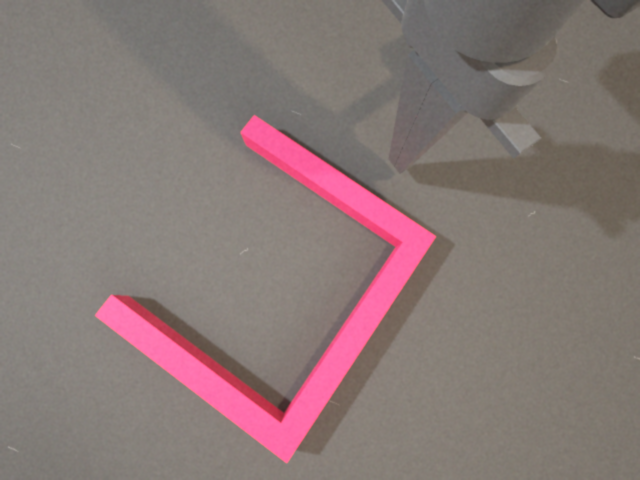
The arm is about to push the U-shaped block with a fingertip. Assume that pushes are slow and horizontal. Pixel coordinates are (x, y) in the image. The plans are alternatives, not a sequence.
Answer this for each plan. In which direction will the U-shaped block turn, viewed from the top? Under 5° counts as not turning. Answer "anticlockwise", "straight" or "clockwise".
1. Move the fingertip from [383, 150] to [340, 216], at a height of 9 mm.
straight
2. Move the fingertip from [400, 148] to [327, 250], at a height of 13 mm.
straight
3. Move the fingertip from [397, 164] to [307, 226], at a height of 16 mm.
anticlockwise
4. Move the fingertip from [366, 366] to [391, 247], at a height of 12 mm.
anticlockwise
